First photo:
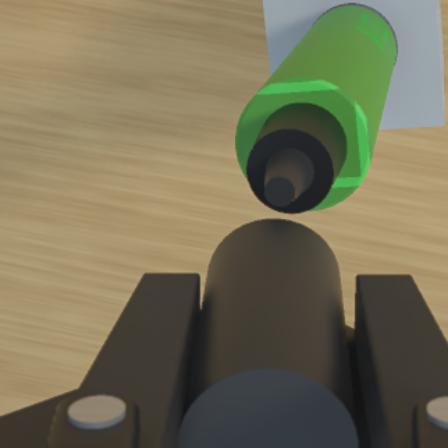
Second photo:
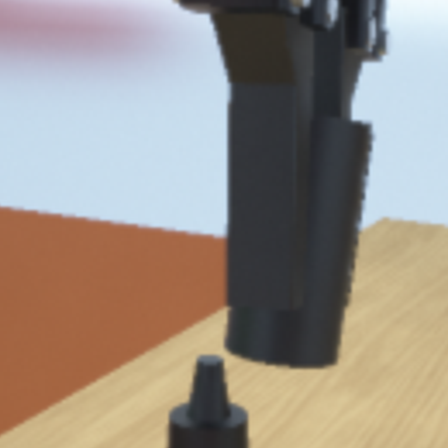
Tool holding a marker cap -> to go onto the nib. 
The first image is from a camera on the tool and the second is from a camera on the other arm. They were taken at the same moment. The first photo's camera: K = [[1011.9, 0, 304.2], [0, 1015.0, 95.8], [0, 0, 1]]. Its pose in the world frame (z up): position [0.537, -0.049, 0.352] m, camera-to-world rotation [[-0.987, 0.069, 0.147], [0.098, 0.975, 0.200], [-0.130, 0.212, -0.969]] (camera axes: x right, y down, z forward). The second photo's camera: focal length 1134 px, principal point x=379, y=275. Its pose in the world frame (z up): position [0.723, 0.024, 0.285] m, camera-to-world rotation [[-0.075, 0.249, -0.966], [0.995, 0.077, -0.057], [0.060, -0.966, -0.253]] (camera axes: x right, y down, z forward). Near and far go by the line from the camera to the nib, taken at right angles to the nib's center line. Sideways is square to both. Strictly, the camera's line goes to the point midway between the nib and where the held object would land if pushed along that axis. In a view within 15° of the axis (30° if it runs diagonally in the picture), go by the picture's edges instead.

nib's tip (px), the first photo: x=279, y=191
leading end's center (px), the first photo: x=273, y=279
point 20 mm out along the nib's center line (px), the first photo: x=252, y=246
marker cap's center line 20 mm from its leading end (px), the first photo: x=270, y=359
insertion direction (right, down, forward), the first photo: [0.13, -0.21, 0.97]
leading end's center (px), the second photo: x=280, y=354
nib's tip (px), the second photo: x=210, y=358
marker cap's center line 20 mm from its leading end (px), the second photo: x=299, y=224
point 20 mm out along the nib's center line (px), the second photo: x=213, y=232
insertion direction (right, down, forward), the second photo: [-0.06, 0.97, 0.25]
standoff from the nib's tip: 2.1 mm
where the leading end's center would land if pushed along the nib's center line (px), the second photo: x=280, y=368
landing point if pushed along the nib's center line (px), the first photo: x=276, y=273

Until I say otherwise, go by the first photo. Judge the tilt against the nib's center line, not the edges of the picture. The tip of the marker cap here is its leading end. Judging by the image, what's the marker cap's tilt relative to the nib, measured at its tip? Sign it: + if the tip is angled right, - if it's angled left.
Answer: -9°

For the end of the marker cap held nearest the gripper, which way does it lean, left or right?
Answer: right

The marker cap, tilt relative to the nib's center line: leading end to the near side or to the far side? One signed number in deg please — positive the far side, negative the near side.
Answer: 0

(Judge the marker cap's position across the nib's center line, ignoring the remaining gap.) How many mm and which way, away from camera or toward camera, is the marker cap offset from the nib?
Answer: 10.6 mm away from the camera.

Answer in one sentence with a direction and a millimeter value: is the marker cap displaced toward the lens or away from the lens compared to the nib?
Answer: It is displaced 10.6 mm away from the lens.

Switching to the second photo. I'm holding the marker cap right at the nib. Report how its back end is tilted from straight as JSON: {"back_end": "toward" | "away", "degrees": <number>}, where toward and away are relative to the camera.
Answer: {"back_end": "away", "degrees": 7}

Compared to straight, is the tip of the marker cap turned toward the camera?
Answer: Yes
